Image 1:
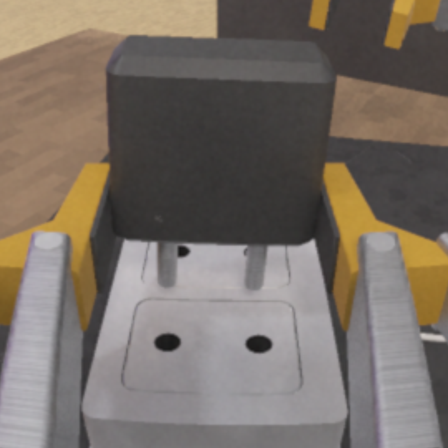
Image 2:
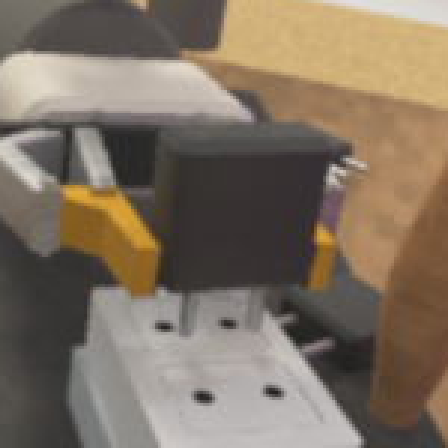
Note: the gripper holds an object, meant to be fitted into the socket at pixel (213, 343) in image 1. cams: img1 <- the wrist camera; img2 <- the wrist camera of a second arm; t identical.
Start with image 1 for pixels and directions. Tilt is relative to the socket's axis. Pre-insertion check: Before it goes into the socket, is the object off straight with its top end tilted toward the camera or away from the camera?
Its top end is tilted 2° toward the camera.

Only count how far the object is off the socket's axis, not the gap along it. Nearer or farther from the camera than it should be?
farther

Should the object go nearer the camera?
Yes

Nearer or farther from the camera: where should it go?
nearer

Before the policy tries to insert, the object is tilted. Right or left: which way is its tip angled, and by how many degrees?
Left, 2 degrees

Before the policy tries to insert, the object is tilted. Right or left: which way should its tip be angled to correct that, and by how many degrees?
Right, 2 degrees

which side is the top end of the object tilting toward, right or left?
right
